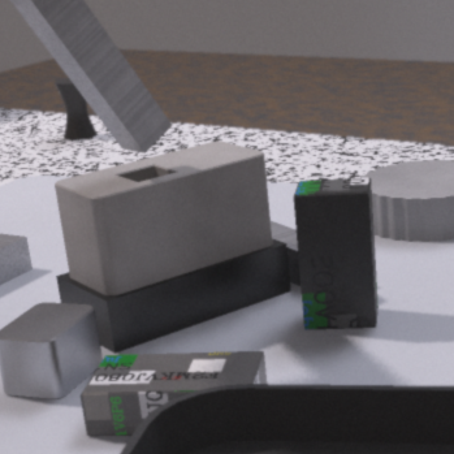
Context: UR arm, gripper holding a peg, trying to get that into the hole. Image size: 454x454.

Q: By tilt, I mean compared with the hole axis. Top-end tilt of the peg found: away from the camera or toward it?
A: The top end is tilted 14° toward the camera.
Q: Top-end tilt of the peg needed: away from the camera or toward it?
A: The top end needs tilting 14° away from the camera.
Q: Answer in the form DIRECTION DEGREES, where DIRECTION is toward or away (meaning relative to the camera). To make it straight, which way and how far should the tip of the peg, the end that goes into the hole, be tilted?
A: toward 14
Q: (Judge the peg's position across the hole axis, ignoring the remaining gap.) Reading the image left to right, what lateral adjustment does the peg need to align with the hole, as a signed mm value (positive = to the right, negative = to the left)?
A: -2.1 mm
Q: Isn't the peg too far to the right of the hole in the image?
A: Yes
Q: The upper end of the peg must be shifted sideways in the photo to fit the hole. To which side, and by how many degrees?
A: Right, 26°
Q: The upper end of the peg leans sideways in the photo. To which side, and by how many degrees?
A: Left, 26°
